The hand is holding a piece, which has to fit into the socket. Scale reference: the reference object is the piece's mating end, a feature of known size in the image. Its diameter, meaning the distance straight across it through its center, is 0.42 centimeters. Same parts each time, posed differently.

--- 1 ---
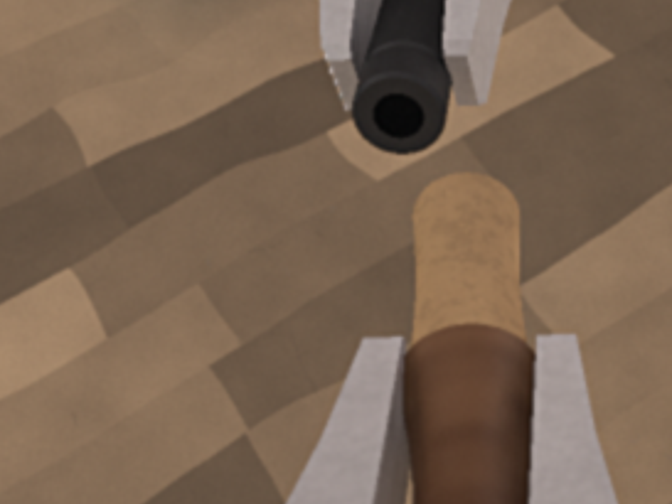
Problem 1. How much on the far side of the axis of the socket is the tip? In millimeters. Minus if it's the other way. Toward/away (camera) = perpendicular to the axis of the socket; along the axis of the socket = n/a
1
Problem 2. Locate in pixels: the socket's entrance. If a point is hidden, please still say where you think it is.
(398, 116)
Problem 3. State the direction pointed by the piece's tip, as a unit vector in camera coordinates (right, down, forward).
[-0.10, -0.58, 0.81]

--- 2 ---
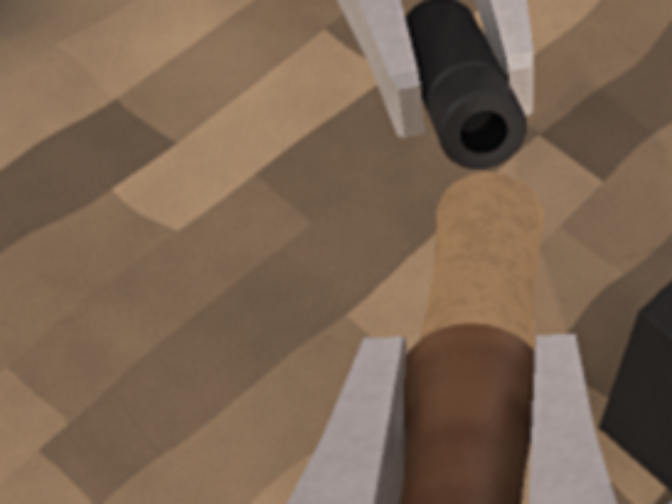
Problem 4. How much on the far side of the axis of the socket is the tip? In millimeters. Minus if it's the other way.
-2
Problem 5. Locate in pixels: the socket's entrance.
(484, 132)
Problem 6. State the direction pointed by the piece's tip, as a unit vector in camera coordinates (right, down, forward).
[-0.02, -0.58, 0.82]

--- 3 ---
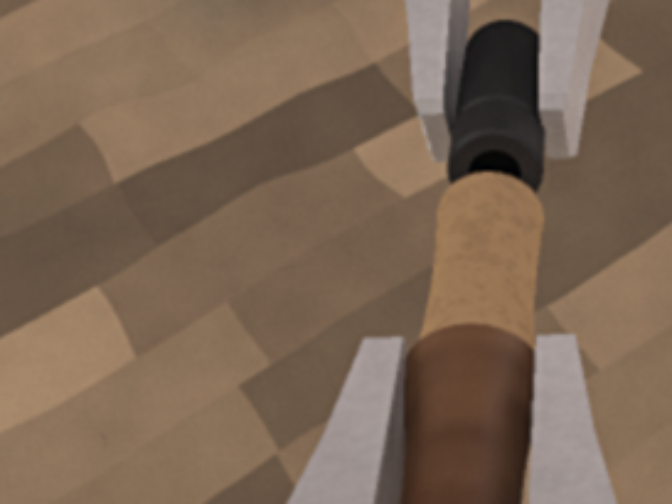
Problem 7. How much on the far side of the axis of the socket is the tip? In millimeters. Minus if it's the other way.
0
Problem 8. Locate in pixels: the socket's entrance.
(495, 172)
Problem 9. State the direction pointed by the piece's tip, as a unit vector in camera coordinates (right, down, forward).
[-0.02, -0.58, 0.82]

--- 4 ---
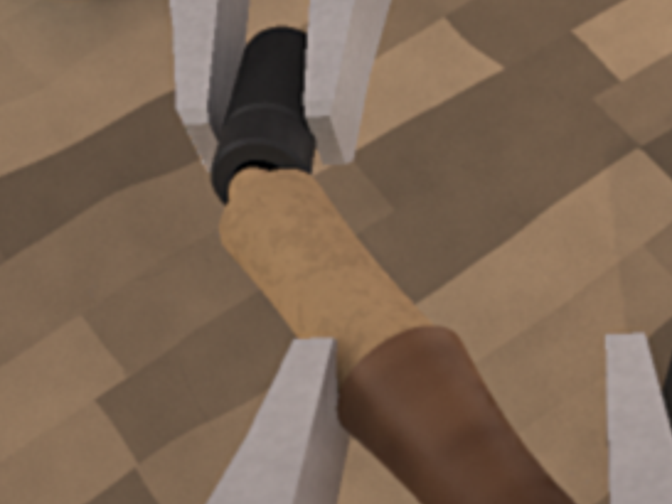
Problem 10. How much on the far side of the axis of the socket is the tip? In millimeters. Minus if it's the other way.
-4
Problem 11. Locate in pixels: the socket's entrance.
(259, 181)
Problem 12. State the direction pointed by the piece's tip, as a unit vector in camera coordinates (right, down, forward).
[-0.58, -0.58, 0.56]

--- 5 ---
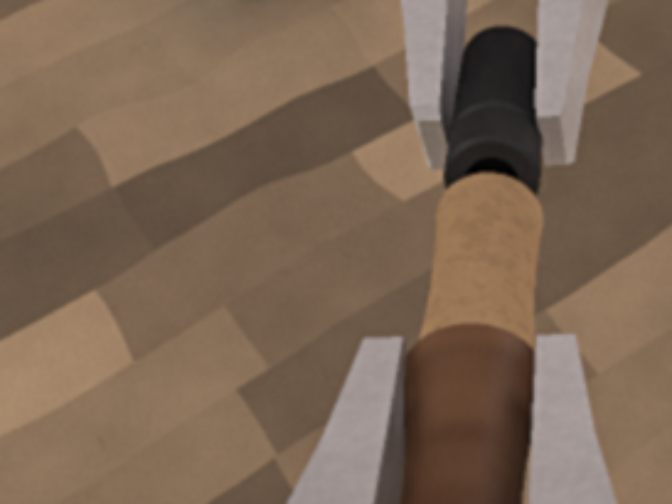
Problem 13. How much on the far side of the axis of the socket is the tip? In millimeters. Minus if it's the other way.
0
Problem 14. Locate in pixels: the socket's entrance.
(491, 180)
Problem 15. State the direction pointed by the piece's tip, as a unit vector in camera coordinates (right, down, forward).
[-0.02, -0.57, 0.82]

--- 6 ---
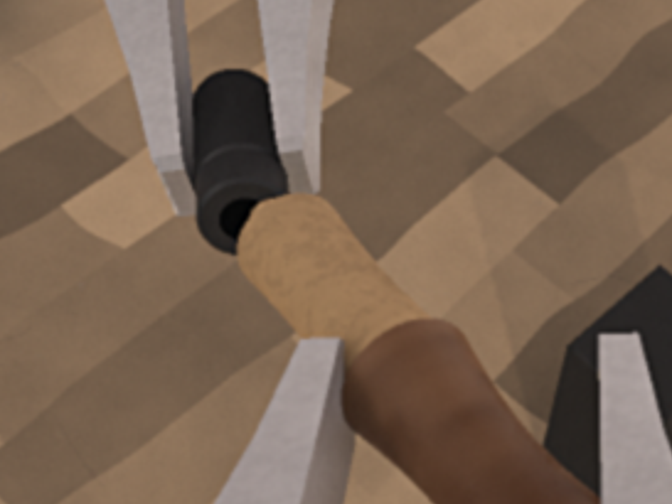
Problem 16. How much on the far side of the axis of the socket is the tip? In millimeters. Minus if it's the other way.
-6
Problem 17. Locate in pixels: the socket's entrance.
(245, 219)
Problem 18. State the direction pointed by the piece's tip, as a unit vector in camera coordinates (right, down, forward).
[-0.56, -0.48, 0.68]

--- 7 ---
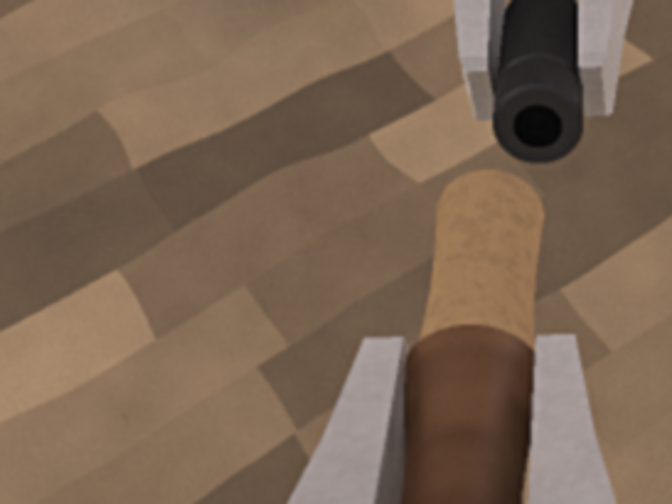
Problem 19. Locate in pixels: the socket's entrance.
(537, 126)
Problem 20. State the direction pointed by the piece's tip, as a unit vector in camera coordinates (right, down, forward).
[-0.02, -0.59, 0.81]

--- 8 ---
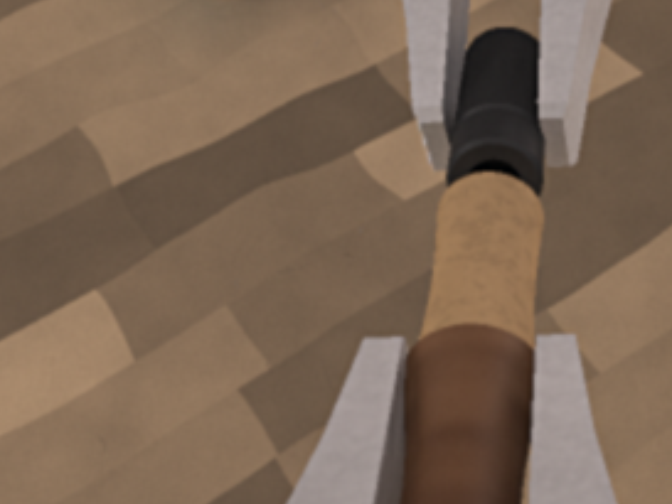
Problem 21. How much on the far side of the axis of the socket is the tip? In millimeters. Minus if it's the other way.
0
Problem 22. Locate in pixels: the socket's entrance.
(494, 181)
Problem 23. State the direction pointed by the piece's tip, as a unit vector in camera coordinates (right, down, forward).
[-0.02, -0.58, 0.82]
